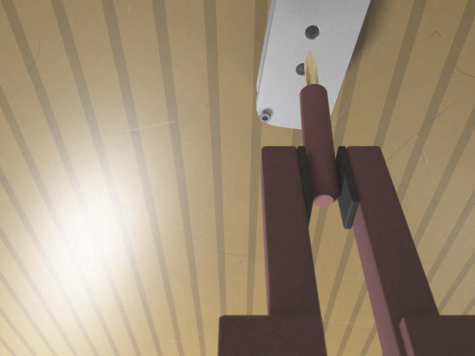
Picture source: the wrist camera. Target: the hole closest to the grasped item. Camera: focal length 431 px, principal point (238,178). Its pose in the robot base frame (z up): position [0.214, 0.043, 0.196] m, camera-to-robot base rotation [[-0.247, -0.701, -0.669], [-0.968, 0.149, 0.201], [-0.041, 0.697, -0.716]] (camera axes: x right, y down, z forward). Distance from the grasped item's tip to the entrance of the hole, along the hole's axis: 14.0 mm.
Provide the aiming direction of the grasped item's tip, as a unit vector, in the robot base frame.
[0.12, -0.04, -0.99]

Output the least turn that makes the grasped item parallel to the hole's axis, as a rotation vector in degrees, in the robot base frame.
[2, 7, 0]

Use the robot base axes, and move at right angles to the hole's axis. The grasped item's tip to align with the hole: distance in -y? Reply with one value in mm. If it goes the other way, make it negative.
2.6

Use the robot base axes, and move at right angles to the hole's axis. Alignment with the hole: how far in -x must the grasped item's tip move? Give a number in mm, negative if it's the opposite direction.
-0.6

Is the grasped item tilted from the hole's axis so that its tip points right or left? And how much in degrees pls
2° right

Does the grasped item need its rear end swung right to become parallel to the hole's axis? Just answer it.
yes

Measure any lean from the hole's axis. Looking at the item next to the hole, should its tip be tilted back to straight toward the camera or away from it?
Its tip should be tilted back away from the camera.

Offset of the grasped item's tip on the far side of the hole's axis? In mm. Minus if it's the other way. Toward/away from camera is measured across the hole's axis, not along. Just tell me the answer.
0.6
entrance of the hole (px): (312,32)
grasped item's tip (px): (309,51)
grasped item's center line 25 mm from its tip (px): (313,91)
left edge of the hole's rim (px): (305,34)
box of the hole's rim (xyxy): [305, 25, 319, 38]
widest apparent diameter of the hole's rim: 14 px
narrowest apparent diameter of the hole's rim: 13 px
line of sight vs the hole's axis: 26°
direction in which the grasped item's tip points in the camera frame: [0.05, -0.78, 0.62]
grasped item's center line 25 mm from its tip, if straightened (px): (314,84)
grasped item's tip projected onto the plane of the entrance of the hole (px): (306,35)
